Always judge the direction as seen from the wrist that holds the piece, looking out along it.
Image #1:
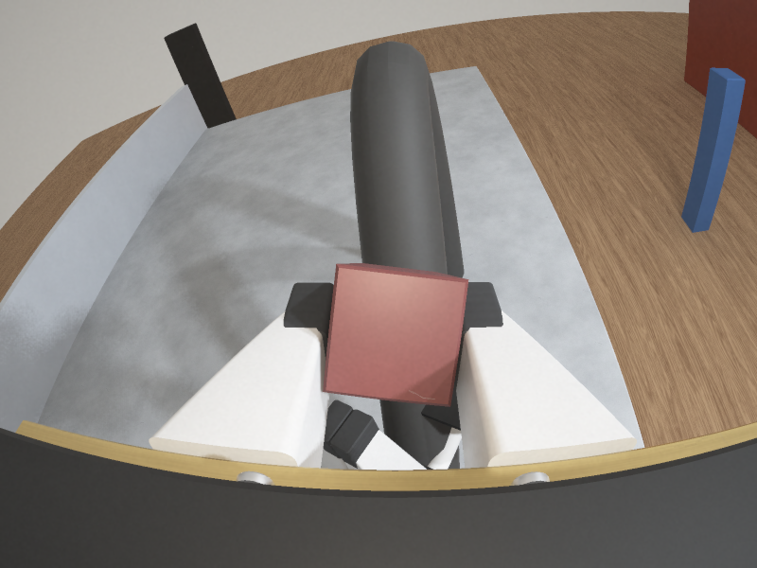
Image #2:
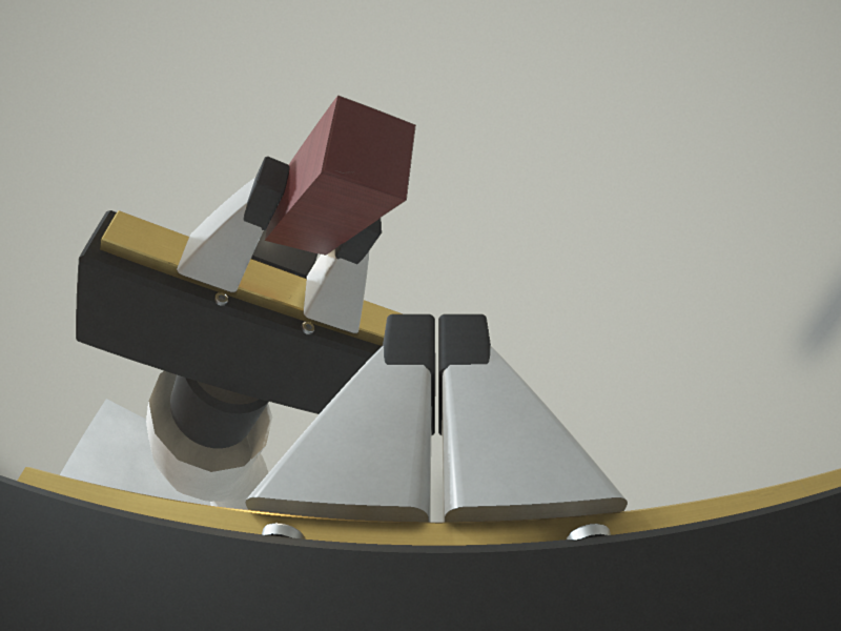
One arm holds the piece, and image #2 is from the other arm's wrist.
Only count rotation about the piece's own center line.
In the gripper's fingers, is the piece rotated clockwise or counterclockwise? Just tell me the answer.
clockwise

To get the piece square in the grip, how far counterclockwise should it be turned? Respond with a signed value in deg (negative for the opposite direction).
7
